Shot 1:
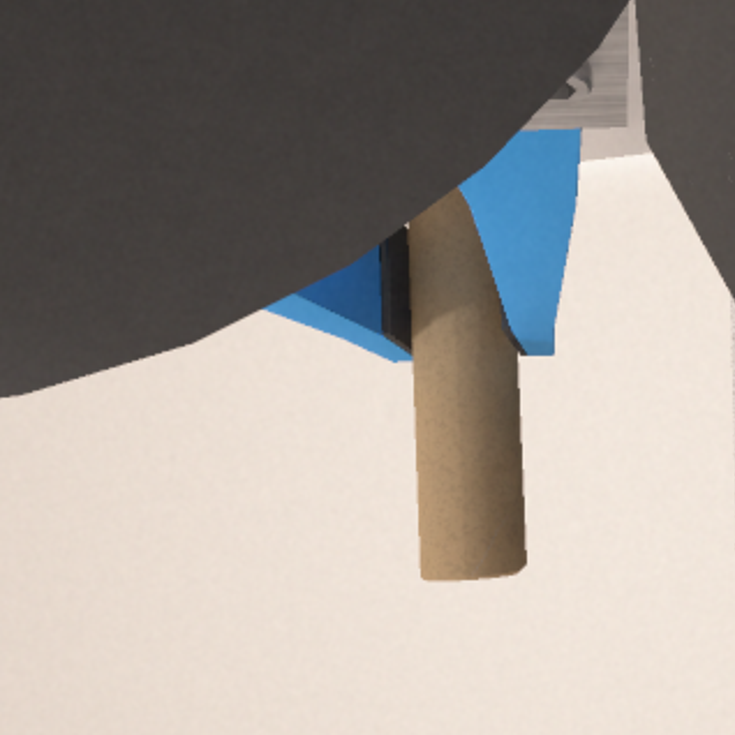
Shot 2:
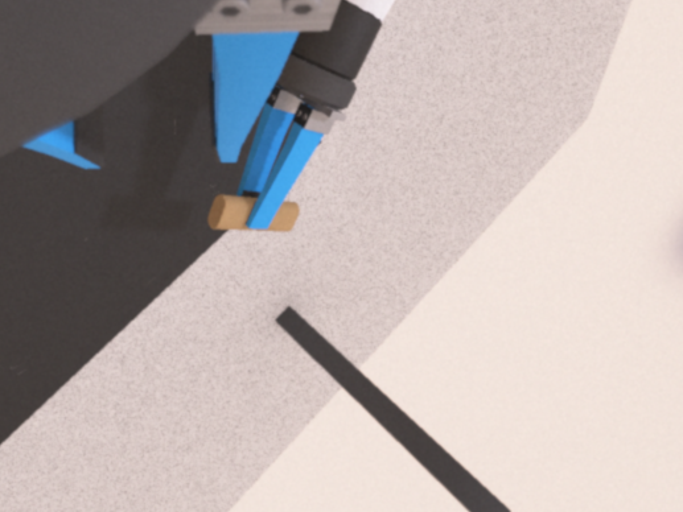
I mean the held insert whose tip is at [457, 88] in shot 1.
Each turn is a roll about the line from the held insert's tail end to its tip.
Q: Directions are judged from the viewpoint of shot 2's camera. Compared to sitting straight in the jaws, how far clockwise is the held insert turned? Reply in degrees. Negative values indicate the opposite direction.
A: -3.3
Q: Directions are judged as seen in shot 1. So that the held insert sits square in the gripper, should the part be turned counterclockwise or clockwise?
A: Counterclockwise
